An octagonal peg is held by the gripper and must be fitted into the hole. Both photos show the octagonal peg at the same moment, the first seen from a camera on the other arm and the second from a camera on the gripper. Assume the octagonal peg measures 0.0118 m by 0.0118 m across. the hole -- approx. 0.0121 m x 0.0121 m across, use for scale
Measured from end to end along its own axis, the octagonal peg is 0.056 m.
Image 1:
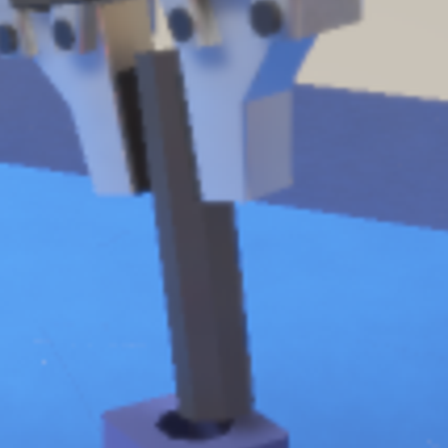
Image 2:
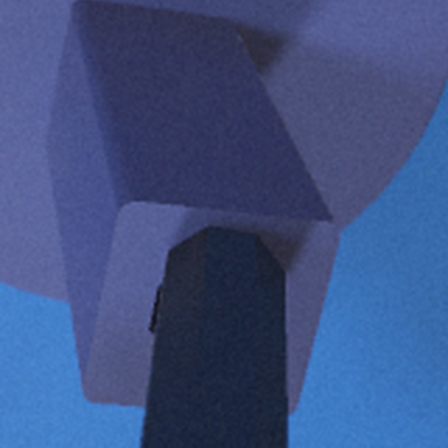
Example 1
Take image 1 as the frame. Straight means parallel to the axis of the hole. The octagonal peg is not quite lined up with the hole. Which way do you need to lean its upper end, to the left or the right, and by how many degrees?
To the right, 7.3°
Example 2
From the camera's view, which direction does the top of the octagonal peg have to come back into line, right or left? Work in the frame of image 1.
Right
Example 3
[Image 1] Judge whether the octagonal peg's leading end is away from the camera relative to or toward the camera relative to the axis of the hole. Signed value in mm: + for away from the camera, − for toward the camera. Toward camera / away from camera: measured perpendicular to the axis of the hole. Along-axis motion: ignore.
2.5
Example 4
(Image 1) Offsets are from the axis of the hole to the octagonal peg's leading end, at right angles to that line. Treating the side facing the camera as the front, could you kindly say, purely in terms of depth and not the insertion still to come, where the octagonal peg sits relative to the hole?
Behind it
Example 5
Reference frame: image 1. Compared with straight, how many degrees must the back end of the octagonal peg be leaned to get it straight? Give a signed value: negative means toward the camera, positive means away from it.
-9.4°
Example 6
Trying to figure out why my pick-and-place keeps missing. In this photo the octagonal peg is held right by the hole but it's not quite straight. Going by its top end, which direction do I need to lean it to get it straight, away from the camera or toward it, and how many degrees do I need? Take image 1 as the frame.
Toward the camera, 9.4°
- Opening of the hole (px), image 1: [194, 423]
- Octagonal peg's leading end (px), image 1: [217, 409]
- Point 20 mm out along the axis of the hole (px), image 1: [195, 307]
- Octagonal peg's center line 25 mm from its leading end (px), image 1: [200, 256]
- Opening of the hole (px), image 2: [211, 313]
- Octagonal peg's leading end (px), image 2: [222, 281]
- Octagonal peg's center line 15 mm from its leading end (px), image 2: [217, 365]
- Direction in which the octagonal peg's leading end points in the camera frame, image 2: [0.04, -0.28, 0.96]
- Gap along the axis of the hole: 1.4 mm
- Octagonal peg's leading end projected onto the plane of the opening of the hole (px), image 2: [219, 274]
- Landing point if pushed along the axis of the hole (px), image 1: [217, 417]
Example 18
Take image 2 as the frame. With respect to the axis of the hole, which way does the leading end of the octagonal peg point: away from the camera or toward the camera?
Away
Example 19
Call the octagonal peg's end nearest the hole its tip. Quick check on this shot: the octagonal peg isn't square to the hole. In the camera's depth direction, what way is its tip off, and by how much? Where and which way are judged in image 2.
Away from the camera, 4.6°
